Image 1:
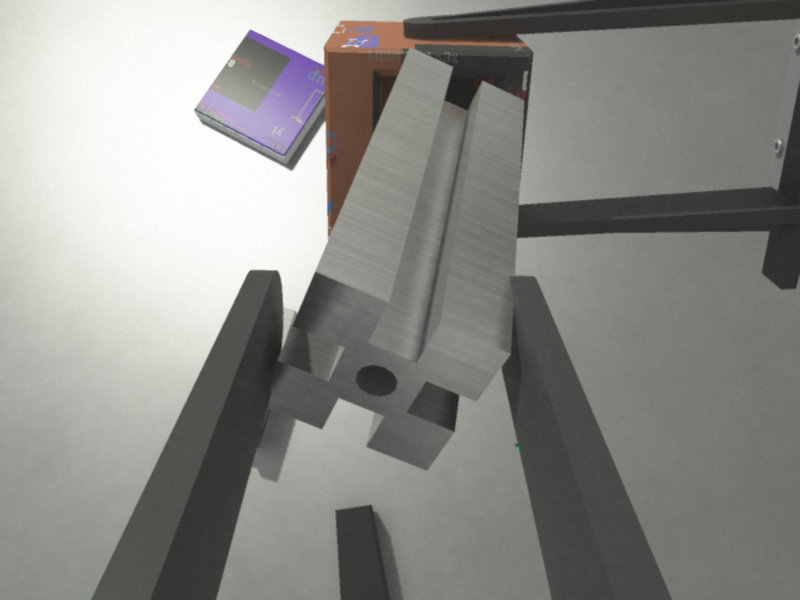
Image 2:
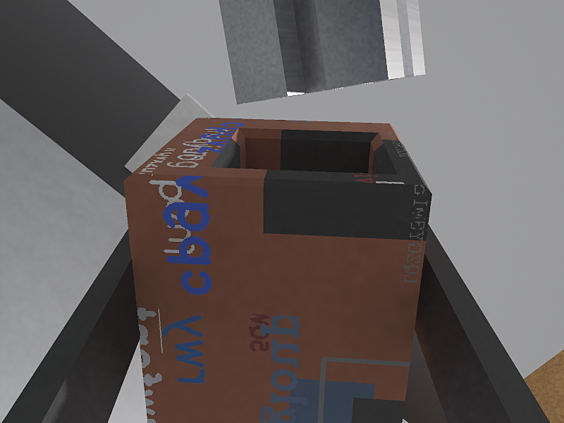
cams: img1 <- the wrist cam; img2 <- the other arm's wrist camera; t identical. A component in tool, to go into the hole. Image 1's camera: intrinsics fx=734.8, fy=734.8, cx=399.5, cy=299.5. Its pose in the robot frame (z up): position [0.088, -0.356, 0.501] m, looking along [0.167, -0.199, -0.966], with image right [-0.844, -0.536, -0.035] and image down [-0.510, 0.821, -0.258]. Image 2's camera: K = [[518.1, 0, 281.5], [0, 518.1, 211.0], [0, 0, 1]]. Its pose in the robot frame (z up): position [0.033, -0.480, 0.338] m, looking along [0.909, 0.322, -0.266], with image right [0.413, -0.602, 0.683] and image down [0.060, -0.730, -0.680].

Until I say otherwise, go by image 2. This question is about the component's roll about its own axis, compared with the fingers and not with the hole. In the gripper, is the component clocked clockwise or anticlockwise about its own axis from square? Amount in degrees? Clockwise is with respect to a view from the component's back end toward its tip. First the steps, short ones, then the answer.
Across its tip, its midline runs from (272, 99) to (409, 76)
Square in the fingers, that would run from (264, 100) to (410, 76)
So it's rolled about 21° clockwise
Final answer: 21 degrees clockwise

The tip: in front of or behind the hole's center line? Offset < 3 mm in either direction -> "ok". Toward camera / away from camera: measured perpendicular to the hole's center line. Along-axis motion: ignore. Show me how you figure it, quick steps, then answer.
Image 2: tip at (336, 88), hole at (305, 147)
Image 1: tip at (441, 127), hole at (436, 137)
Let g be the gap along the axis, d the offset away from image 2's camera, and s the offset to the right in image 2
s ≈ 5.8 mm
In image 2 it looks 12.2 mm out along the axis: 0.97 g + 0.25 d - 0.01 s = 12.2
In image 1 it looks 1.7 mm across the axis (right is positive): -0.98 d + 0.21 s = 1.7
Solving: g = 12.8 mm, d = -0.5 mm
Final answer: ok

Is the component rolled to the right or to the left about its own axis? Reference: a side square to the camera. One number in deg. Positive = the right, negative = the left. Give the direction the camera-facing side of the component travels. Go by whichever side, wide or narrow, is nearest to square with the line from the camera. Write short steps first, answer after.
Across its tip, its midline runs from (272, 99) to (409, 76)
Square to the camera, that would run from (264, 100) to (410, 76)
So it's rolled about 21° to the left
Final answer: -21

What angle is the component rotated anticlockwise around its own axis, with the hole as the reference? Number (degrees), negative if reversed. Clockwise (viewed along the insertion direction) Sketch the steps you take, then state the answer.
Across its tip, its midline runs from (272, 99) to (409, 76)
Matched to the hole, that would run from (264, 100) to (410, 76)
So it's rolled about 22° clockwise
Final answer: -22

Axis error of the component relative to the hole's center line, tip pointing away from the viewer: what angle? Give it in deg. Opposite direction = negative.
-9

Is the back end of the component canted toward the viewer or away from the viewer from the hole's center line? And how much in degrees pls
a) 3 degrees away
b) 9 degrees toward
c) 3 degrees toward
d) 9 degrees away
d

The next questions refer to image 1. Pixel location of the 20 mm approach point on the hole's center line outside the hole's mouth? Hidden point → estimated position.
(440, 158)

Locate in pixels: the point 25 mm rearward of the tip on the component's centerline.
(429, 174)

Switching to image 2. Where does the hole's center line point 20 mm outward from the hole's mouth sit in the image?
(309, 50)

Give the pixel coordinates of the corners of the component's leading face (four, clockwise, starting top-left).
(236, 104), (388, 79), (425, 74), (300, 94)

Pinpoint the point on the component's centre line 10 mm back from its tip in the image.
(329, 38)

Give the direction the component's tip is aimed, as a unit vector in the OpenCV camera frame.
[0.16, 0.97, 0.21]

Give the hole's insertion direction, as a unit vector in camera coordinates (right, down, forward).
[-0.02, 0.93, 0.37]

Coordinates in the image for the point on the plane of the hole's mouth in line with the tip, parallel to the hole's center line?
(333, 149)

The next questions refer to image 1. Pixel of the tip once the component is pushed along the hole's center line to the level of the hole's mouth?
(439, 115)
